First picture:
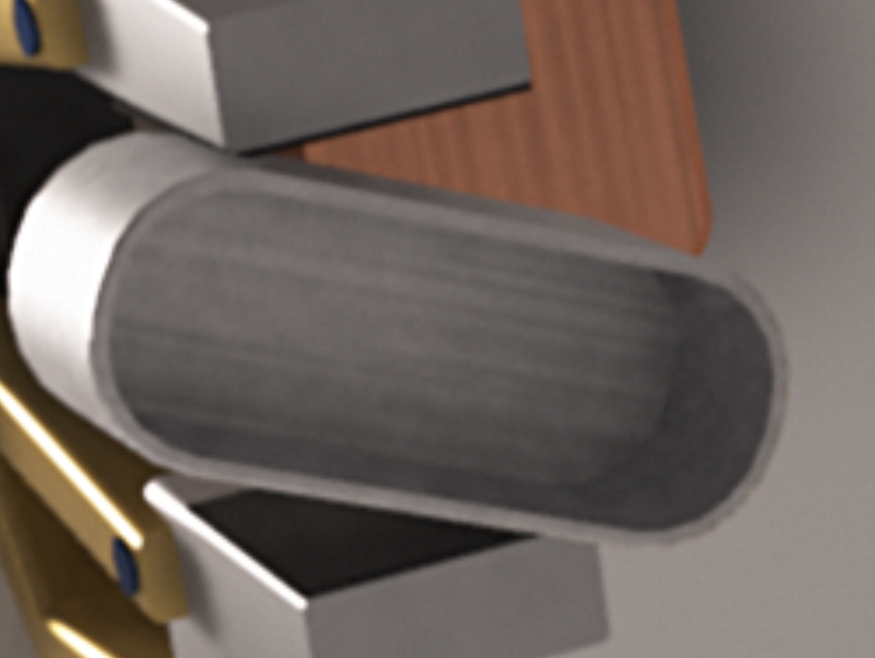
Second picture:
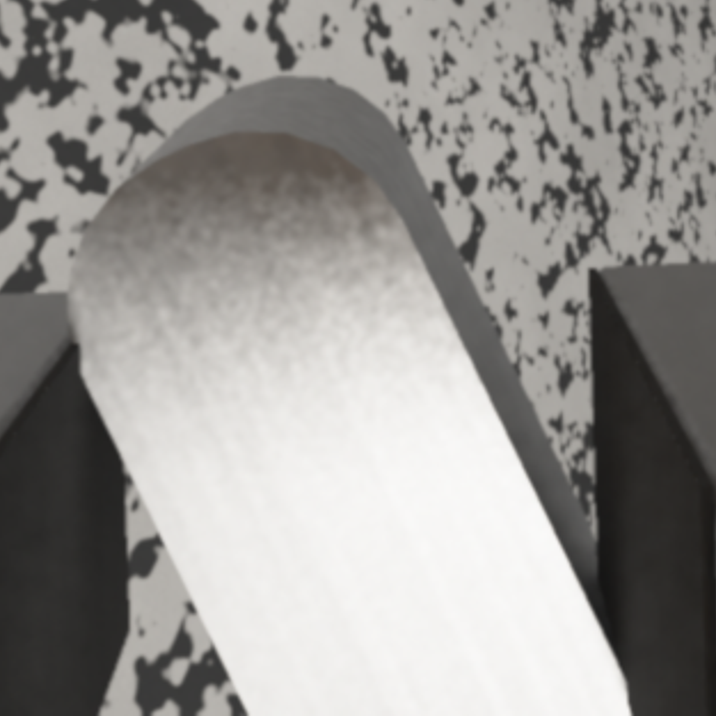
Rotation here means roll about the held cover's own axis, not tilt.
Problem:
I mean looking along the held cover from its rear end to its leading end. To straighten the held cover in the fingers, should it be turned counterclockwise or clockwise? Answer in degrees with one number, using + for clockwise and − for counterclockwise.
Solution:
23.7
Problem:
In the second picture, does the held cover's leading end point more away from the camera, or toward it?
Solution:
Away
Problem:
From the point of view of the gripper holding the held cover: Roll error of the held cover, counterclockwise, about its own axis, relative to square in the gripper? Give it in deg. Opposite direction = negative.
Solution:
23.7
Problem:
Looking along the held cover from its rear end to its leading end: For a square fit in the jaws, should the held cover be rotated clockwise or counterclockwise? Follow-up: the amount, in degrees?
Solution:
Clockwise, 23.7 degrees
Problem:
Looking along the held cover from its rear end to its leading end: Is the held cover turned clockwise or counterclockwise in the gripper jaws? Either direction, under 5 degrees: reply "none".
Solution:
Counterclockwise
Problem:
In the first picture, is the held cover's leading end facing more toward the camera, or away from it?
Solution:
Toward
